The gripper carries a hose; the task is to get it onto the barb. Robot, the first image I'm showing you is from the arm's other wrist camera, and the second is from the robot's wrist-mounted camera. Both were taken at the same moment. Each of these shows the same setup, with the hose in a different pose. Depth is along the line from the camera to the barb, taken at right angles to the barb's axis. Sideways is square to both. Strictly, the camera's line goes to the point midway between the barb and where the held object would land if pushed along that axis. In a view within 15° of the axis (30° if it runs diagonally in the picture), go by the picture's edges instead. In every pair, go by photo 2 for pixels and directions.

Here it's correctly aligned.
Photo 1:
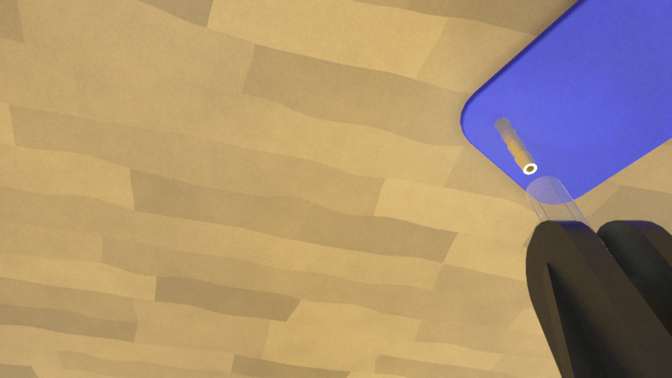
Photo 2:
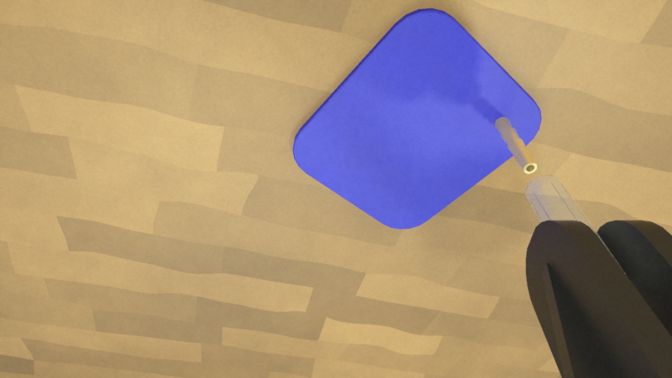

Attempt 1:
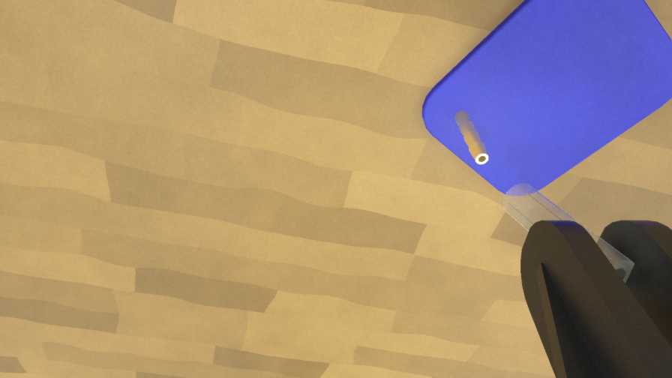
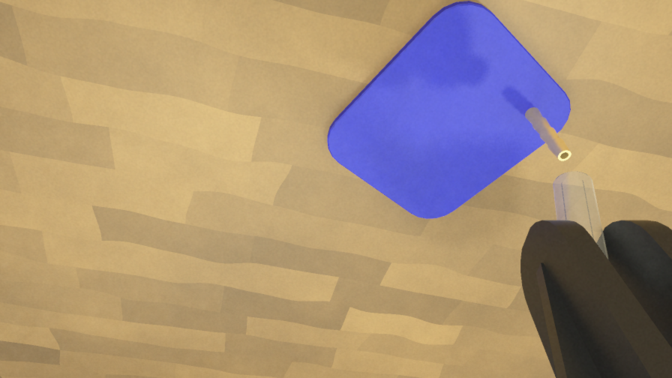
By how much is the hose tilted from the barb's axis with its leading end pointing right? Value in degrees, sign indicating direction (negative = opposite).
16.4
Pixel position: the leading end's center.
[572, 183]
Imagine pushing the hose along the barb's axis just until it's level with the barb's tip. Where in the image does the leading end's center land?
[548, 150]
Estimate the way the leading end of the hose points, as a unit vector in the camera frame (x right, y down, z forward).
[0.28, -0.68, 0.68]
